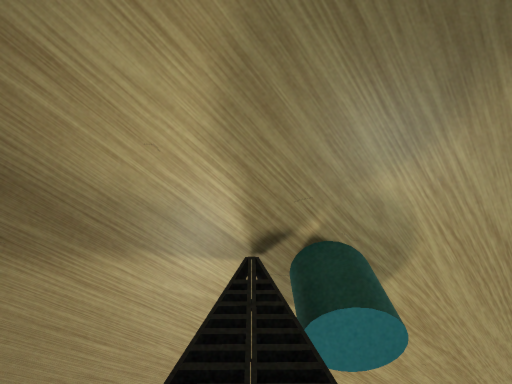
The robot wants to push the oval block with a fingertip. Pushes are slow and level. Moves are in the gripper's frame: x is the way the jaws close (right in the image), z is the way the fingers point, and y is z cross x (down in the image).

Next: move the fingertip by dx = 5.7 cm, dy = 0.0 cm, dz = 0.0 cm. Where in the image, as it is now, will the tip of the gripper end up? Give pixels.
(350, 265)

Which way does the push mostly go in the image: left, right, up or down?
right

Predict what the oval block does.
It slides, and turns clockwise by about 45° (seen from above).
